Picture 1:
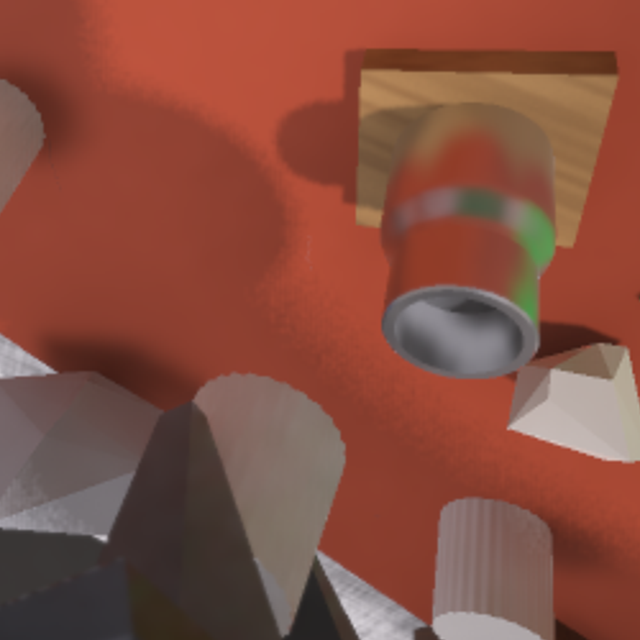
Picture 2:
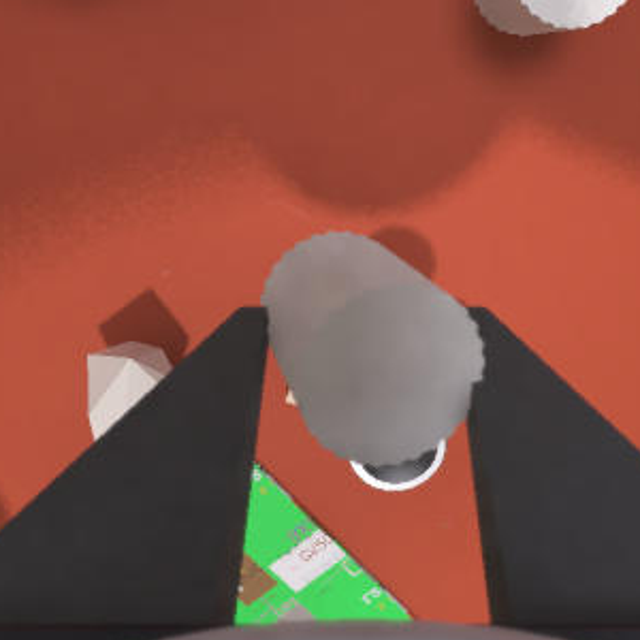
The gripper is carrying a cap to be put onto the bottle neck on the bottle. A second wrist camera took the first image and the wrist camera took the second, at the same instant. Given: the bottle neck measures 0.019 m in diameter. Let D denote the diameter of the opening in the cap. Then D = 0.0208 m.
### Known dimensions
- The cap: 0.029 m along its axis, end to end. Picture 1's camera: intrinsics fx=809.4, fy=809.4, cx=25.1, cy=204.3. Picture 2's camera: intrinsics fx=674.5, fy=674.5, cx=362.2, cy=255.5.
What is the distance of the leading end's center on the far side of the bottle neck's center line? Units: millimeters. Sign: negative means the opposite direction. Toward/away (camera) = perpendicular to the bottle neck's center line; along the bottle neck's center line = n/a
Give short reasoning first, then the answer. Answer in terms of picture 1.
Picture 1: leading end at (265, 433), bottle neck at (456, 336)
Picture 2: leading end at (334, 304), bottle neck at (397, 448)
Let g be the gap along the axis, d the offset away from picture 1's camera, and s the offset to the right in picture 1
s ≈ -23.3 mm
In picture 1 it looks 19.4 mm out along the axis: 0.76 g + 0.65 d + 0.08 s = 19.4
In picture 2 it looks -24.6 mm out along the axis: 0.54 g - 0.53 d + 0.65 s = -24.6
Solving: g = 6.8 mm, d = 24.8 mm
Answer: 24.8
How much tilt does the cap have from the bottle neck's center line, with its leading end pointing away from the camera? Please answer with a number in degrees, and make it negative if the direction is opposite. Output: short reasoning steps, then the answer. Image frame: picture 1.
If it were straight, the cap would be seen about 58° from end-on
It's seen about 48° from end-on
Its back end leans 58 - 48 = 10° closer to the camera, so its leading end points farther from the camera
Answer: 10
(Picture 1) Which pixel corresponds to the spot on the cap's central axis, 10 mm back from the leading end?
(245, 478)
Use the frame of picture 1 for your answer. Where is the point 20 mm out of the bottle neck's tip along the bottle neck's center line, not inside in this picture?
(447, 463)
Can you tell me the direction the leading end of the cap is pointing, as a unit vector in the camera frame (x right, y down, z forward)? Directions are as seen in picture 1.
[0.51, -0.49, 0.70]
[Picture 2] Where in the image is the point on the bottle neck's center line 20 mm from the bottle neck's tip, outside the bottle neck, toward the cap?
(414, 516)
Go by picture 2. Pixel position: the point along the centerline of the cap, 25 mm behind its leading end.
(383, 363)
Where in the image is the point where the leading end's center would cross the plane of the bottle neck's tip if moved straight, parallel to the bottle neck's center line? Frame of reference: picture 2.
(332, 290)
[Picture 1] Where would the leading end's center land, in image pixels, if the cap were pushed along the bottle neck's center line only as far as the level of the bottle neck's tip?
(274, 399)
